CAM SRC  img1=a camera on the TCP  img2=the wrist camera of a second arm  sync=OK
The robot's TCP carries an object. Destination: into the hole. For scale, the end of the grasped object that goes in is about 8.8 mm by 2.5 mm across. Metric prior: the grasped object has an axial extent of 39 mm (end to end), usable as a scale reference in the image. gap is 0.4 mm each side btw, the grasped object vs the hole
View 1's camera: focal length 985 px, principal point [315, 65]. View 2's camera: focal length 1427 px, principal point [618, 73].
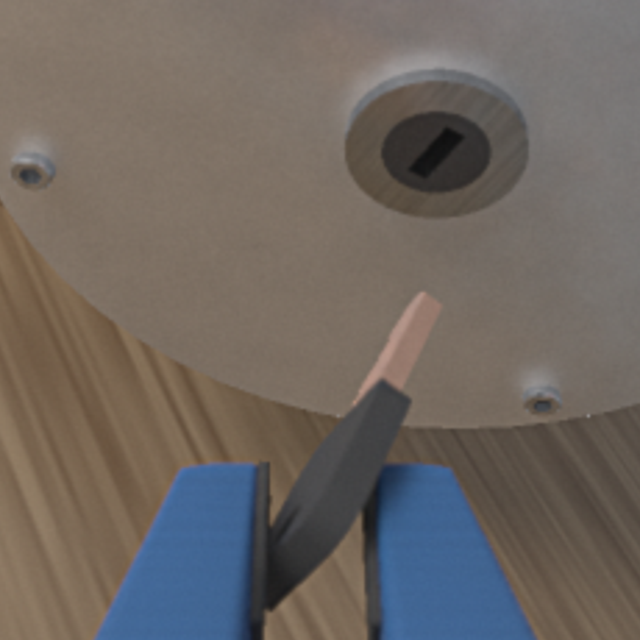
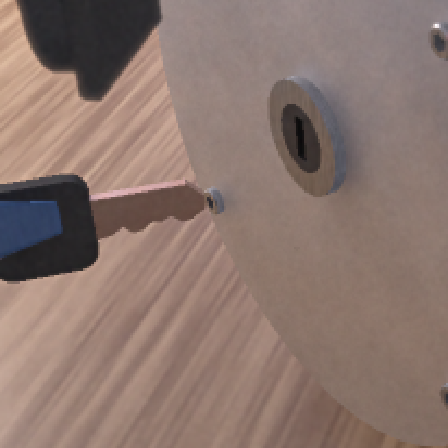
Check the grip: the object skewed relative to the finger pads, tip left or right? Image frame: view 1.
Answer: right
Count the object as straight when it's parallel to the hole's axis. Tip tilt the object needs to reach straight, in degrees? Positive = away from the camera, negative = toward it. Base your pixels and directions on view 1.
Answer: -12°
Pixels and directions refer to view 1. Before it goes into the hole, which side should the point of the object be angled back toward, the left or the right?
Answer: It should be angled back toward the left.
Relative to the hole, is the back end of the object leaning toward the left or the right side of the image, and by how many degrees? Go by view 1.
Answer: Toward the left side, 18 degrees
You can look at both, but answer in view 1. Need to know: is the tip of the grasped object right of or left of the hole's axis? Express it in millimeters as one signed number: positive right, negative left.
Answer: -2
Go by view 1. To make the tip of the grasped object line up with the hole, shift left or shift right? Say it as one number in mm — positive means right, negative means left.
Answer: 2
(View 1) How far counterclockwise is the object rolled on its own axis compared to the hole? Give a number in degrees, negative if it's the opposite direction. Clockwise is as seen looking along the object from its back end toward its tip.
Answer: 5
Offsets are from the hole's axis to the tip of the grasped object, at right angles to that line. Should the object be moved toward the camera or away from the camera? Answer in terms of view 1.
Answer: toward the camera
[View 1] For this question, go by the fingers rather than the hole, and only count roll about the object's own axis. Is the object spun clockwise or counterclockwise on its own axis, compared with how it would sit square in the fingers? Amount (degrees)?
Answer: 28 degrees clockwise
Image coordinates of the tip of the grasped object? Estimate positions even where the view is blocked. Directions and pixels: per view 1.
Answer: [423, 305]
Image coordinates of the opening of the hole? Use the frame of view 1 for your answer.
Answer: [435, 153]
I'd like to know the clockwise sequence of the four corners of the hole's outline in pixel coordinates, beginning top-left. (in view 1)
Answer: [446, 126], [466, 136], [425, 179], [406, 169]
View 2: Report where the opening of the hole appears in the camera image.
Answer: [300, 138]
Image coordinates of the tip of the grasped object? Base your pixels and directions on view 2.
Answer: [204, 199]
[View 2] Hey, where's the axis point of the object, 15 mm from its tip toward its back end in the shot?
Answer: [122, 213]
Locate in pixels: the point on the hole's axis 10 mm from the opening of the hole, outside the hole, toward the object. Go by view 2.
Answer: [256, 154]
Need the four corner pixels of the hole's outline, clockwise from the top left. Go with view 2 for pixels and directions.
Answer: [294, 114], [303, 120], [306, 162], [298, 155]
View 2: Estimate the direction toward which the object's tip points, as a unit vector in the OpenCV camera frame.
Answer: [0.94, -0.15, 0.32]
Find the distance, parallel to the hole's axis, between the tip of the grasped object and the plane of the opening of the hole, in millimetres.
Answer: 22 mm
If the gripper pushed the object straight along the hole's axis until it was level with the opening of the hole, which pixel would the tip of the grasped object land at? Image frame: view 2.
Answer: [305, 162]
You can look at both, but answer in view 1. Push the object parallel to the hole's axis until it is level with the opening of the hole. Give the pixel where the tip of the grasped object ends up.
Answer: [421, 178]
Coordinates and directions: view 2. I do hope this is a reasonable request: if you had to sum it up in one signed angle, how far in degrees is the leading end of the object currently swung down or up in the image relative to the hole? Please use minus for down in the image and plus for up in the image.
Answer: -11°
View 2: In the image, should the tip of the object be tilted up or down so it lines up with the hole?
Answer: up
